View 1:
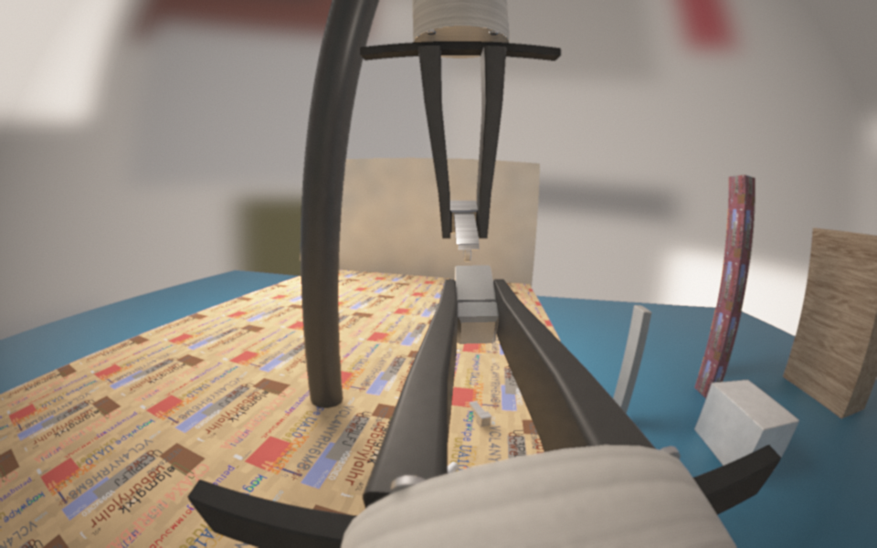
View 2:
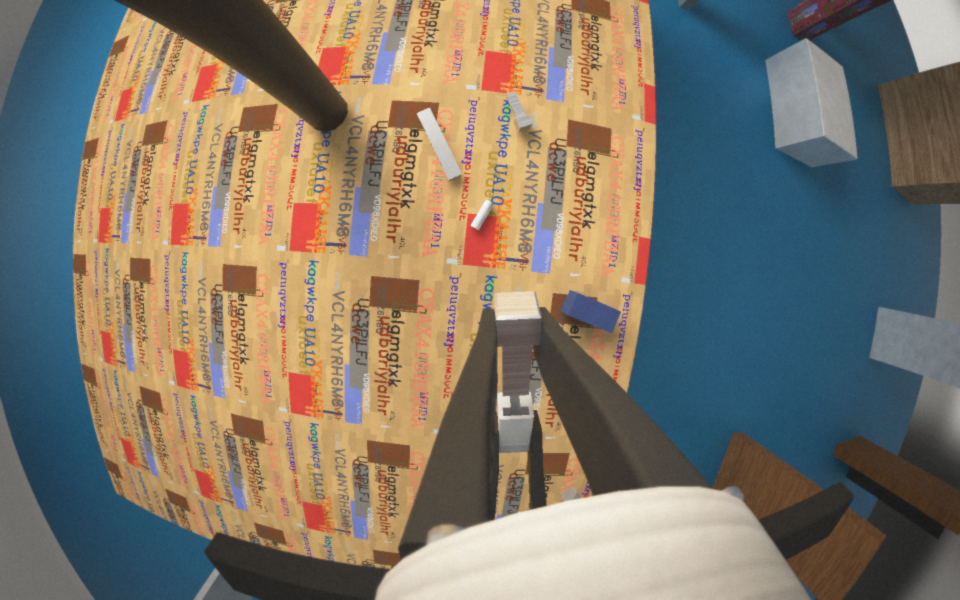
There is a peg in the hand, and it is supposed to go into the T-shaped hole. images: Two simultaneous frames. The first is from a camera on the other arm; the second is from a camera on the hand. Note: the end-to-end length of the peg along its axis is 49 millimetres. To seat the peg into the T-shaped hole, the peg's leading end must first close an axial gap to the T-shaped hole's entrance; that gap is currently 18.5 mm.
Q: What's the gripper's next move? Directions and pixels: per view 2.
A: Shift the peg 1 mm right and 3 mm away from the camera. Then guide it straight in.

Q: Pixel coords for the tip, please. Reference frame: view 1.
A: x=467, y=253

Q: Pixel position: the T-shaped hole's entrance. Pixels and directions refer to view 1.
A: x=472, y=279

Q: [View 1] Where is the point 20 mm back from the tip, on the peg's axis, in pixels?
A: x=465, y=233

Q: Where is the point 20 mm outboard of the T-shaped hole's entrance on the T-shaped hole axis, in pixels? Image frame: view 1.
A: x=469, y=256

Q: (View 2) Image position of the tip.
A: x=514, y=386

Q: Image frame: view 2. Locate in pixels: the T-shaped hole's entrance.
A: x=515, y=405

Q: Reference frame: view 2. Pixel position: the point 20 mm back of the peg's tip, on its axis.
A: x=515, y=356

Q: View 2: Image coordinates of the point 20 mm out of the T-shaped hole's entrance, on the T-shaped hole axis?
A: x=516, y=379

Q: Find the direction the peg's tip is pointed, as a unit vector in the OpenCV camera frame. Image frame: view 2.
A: [0.05, 0.81, 0.59]

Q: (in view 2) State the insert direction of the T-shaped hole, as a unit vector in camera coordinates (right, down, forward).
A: [0.03, 0.81, 0.59]

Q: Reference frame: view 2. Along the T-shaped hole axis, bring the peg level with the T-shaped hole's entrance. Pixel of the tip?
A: x=513, y=409

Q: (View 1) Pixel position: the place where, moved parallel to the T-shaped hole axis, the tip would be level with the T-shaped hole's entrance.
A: x=470, y=274
